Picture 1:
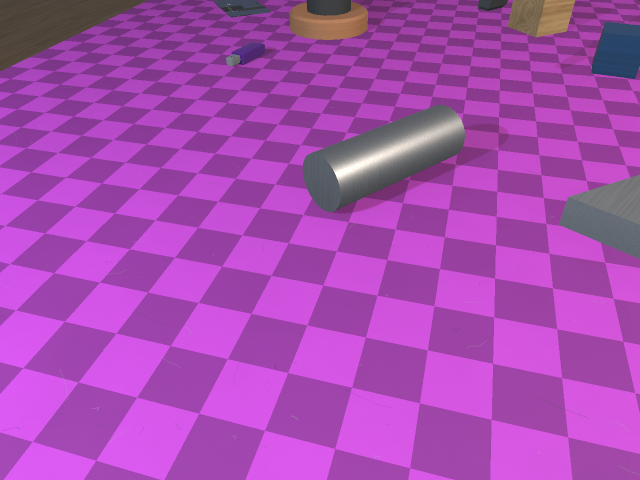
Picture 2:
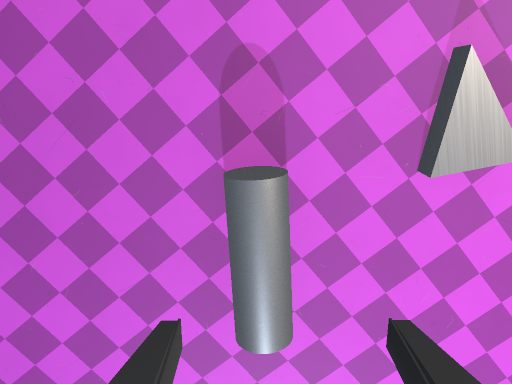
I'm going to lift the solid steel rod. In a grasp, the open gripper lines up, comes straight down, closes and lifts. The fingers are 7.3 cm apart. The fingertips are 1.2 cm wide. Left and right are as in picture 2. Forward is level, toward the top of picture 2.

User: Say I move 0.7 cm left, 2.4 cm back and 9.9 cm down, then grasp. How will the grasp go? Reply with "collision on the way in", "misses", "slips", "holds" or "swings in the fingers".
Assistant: holds

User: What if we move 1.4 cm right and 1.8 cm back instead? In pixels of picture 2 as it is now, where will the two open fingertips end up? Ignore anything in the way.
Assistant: (221, 376) and (419, 376)

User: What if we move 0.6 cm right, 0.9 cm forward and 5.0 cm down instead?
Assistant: (213, 252) and (367, 251)

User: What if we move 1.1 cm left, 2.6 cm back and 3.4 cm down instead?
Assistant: (174, 336) and (333, 336)

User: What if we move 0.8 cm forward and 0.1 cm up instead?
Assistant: (180, 313) and (390, 313)

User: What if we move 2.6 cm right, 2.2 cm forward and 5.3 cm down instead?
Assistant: (255, 224) and (410, 224)

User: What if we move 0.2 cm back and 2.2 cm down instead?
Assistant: (191, 305) and (369, 304)

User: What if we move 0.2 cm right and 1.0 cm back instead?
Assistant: (189, 357) and (390, 356)
